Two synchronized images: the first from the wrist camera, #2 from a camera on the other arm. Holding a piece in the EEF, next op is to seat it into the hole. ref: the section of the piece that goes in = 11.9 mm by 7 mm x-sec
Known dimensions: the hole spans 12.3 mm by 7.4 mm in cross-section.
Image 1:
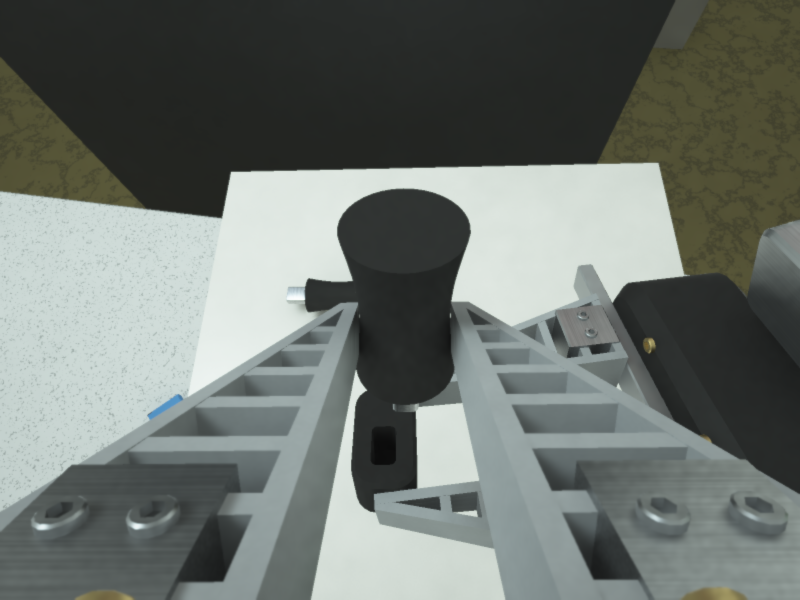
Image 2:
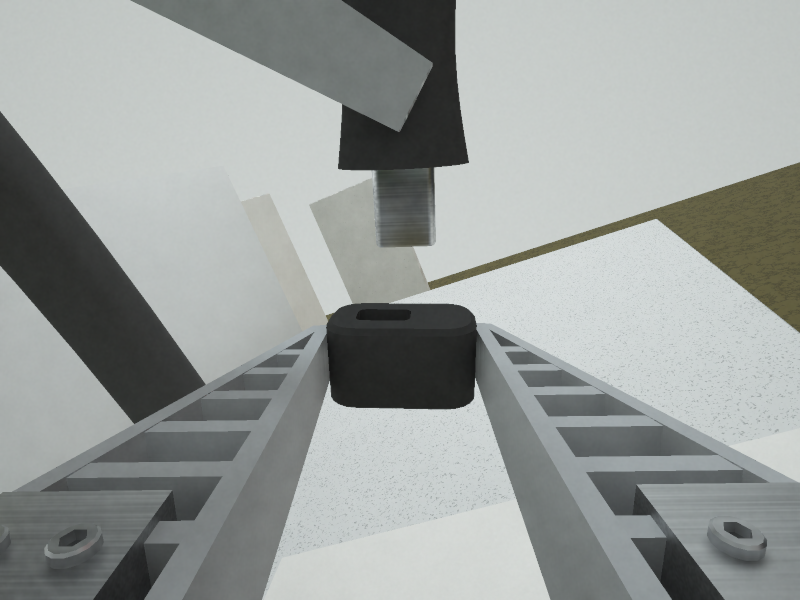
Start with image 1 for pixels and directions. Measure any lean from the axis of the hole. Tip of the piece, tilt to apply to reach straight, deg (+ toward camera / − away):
2°
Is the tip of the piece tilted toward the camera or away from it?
away
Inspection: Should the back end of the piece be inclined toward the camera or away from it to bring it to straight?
The back end should be inclined 2° away from the camera.
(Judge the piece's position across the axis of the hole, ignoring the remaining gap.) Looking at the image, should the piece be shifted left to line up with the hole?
Yes
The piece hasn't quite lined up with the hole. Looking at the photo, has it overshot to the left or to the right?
It has overshot to the right.
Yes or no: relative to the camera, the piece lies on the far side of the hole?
Yes
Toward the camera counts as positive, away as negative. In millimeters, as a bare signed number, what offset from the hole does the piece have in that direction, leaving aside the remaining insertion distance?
-5.4
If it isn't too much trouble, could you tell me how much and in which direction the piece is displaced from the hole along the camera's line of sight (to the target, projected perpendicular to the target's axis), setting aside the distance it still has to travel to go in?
5.4 mm away from the camera
